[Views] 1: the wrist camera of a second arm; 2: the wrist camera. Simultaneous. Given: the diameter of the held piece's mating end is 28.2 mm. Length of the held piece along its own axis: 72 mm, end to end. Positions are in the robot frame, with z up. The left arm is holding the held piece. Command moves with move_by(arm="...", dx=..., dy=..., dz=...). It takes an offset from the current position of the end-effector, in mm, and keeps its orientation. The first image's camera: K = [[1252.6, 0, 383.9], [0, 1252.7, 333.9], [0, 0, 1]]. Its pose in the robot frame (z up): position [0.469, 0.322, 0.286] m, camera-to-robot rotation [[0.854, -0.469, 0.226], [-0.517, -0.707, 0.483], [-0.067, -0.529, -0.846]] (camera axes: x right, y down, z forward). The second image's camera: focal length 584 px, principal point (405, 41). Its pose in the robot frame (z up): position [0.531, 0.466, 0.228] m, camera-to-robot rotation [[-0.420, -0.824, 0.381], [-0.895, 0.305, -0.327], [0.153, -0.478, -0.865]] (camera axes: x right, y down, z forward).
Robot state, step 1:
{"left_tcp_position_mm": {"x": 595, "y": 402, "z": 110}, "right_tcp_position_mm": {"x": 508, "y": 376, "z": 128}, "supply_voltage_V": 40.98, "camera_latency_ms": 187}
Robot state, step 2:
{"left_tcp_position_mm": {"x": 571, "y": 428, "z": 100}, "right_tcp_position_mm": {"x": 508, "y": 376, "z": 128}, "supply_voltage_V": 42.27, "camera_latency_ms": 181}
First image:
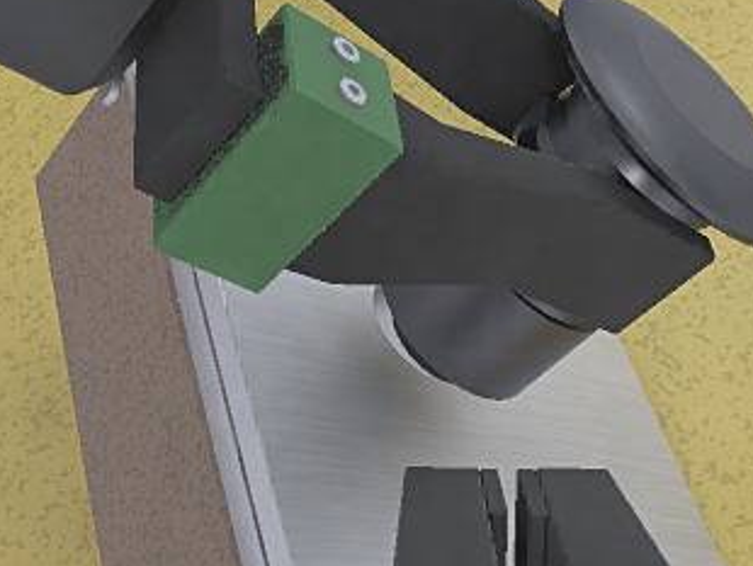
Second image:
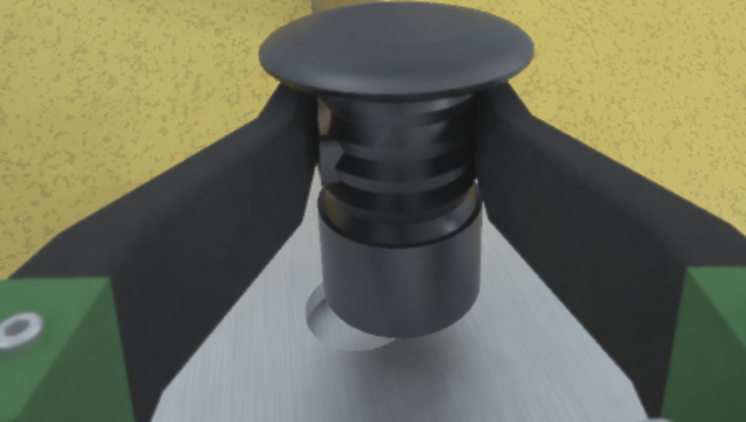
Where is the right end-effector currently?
{"x": 508, "y": 376, "z": 128}
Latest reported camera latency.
181 ms
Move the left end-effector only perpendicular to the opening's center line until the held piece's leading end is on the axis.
move_by(arm="left", dx=8, dy=8, dz=-5)
